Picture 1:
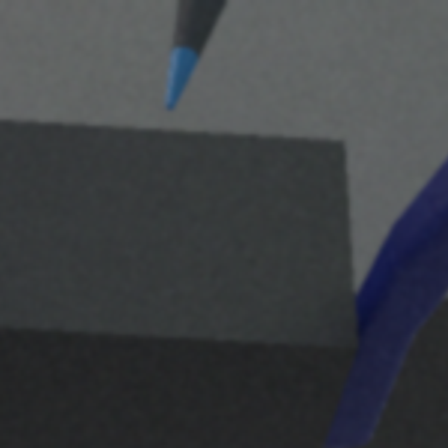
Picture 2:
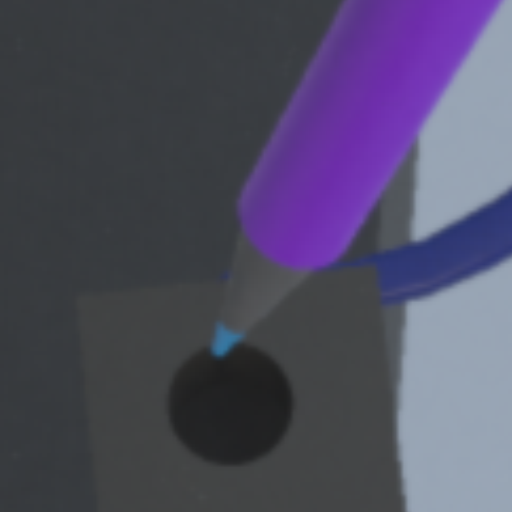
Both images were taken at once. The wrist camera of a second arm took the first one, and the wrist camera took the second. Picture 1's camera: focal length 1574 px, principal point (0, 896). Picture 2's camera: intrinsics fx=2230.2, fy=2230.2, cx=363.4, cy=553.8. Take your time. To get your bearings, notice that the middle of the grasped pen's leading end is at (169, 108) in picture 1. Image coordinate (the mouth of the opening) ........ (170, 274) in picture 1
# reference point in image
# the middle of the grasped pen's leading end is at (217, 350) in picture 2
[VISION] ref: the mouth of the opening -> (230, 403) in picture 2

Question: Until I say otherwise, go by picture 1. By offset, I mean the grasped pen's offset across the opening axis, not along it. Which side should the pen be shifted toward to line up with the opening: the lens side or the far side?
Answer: the lens side
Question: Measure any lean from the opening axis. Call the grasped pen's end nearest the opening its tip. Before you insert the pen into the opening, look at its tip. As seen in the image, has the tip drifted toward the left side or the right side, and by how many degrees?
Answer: The left side, 16 degrees
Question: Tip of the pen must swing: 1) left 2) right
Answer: 2
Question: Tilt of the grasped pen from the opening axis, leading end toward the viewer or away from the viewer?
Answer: away
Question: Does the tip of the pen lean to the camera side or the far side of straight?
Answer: It leans to the far side, by 18°.
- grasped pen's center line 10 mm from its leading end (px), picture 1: (193, 28)
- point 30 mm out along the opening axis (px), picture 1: (170, 77)
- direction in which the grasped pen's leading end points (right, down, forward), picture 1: [-0.28, 0.96, -0.06]
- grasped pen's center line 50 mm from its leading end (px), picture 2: (385, 65)
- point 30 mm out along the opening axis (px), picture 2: (224, 340)
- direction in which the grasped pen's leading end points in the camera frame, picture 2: [-0.34, 0.40, 0.85]
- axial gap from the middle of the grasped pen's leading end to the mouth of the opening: 26.0 mm
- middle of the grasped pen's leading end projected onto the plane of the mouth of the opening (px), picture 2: (223, 404)
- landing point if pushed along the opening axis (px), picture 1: (170, 280)
